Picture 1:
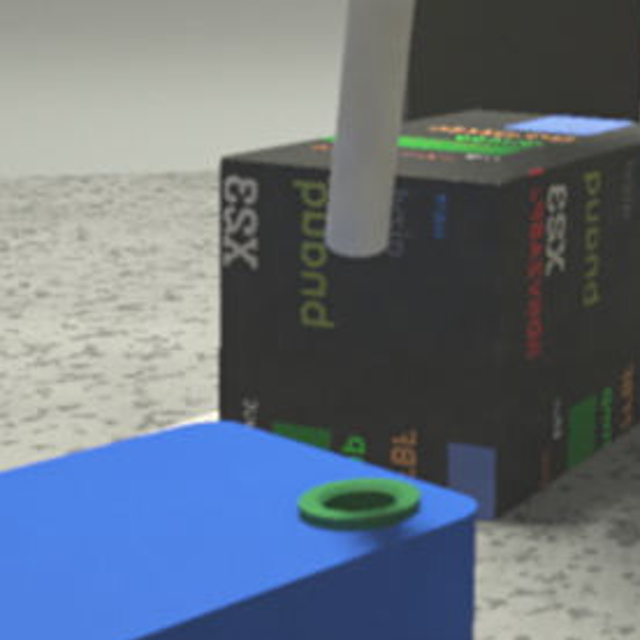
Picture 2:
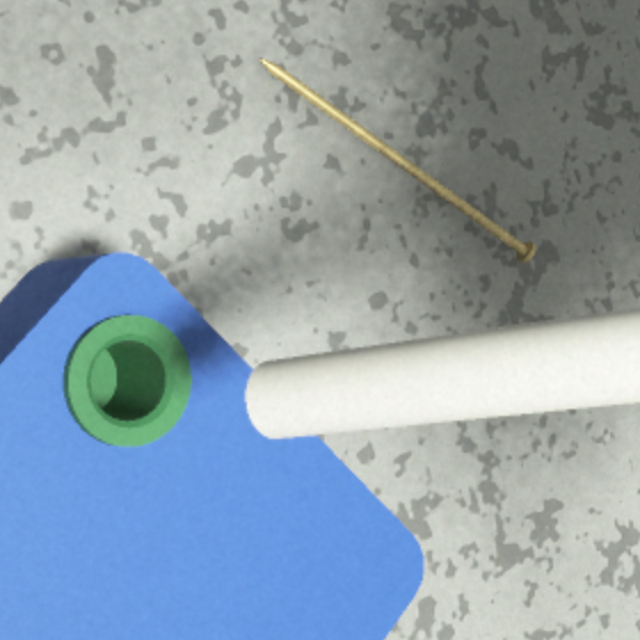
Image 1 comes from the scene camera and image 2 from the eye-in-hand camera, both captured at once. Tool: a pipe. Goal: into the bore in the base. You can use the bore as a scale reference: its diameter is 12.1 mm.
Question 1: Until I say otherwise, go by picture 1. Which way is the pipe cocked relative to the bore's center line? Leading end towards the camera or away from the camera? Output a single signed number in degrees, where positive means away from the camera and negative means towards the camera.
20

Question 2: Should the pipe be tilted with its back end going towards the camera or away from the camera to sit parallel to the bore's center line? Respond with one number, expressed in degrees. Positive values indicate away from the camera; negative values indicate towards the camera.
20

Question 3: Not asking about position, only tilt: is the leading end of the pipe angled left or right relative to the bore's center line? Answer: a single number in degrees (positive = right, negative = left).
-4

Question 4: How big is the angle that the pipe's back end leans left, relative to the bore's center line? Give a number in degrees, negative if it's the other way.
-4

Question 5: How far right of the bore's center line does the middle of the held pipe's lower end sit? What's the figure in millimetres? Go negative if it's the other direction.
-1.2

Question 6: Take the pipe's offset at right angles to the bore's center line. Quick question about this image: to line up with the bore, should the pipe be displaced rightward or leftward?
It should be displaced rightward.

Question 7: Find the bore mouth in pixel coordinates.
(360, 497)

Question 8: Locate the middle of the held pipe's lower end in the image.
(356, 241)

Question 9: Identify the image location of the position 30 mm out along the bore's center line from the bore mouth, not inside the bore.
(362, 323)

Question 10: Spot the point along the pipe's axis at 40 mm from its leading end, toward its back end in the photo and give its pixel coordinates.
(378, 22)

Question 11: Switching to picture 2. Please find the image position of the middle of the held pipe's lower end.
(273, 399)

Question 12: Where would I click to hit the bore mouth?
(131, 380)

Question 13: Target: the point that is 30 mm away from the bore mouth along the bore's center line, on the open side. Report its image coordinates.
(221, 387)

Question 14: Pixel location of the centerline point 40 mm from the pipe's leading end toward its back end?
(543, 366)

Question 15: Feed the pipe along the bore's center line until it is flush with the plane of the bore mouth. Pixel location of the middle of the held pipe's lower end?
(132, 388)

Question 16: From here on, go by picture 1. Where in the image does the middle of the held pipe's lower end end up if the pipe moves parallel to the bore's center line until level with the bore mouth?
(352, 497)
